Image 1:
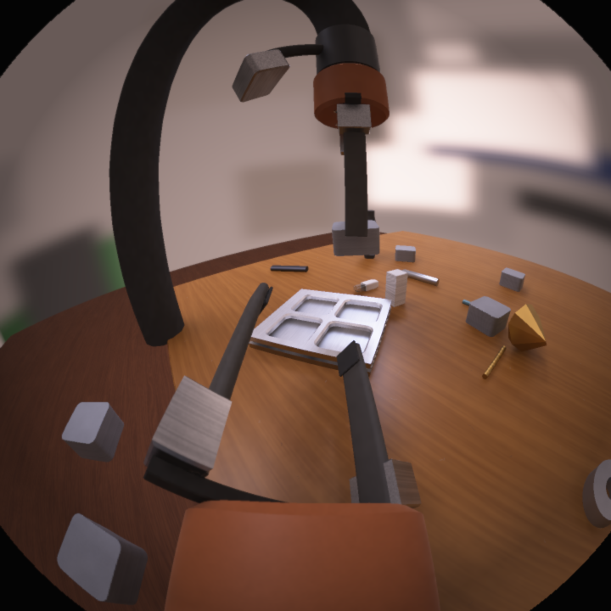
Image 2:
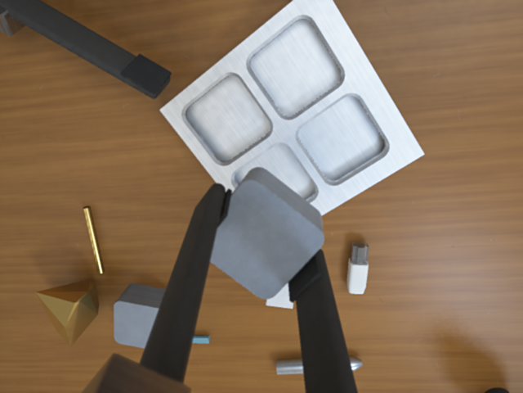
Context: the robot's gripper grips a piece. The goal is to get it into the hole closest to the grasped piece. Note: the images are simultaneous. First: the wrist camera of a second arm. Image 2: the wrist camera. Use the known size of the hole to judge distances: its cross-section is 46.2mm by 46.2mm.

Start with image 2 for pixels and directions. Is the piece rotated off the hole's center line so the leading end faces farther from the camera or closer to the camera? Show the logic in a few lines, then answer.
Leading end at [264, 222]
20 mm back along its center line: [260, 237]
If it were straight, that would be at [260, 239]
The difference has a component of 2.0 px closer to the camera
At about 1.91 px/mm, that's 2.0 / 1.91 = 1.0 mm
Its tail end leans asin(1.0 / 20) = 3° that way, so its leading end points farther from the camera
Answer: farther
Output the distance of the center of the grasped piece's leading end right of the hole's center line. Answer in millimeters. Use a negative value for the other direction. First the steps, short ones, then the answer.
Leading end at [264, 222], hole at [274, 185]
Gap along the axis ≈ 73.3 mm
Pushed straight in, it lands at [274, 179]
Its miss has a component of 1.4 px left
Scale that way ≈ 1.4 px/mm
Offset = 1.4 / 1.4 = 1.0 mm
Answer: -1.0
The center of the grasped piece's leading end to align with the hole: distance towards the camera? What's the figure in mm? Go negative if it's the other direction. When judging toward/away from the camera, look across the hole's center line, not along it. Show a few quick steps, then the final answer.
Image 2: leading end at [264, 222], hole at [274, 185]
Image 1: leading end at [356, 248], hole at [359, 309]
Let g be the gap along the axis, d the offset away from image 2's camera, and s the offset to the right in image 2
s ≈ -1.0 mm
In image 2 it looks 19.4 mm out along the axis: 0.33 g + 0.95 d + 0.01 s = 19.4
In image 1 it looks 63.1 mm out along the axis: 0.88 g + 0.23 d + 0.41 s = 63.1
Solving: g = 73.5 mm, d = -5.1 mm
Answer: -5.1
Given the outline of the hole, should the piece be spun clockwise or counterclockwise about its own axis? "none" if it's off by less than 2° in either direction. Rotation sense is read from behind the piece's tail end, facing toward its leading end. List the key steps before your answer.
Across its leading end, its midline runs from [230, 195] to [298, 248]
Matched to the hole, that would run from [239, 187] to [289, 255]
So it's rolled about 17° counterclockwise
Answer: clockwise
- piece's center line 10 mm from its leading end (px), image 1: [355, 239]
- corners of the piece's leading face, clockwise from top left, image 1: [335, 244], [375, 242], [380, 254], [333, 256]
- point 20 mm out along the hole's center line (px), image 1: [359, 294]
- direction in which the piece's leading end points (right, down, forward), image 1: [0.12, 0.87, 0.47]
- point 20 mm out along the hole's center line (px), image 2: [272, 195]
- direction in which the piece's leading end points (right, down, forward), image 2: [0.12, -0.29, 0.95]
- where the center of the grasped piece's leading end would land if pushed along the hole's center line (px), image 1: [356, 311]
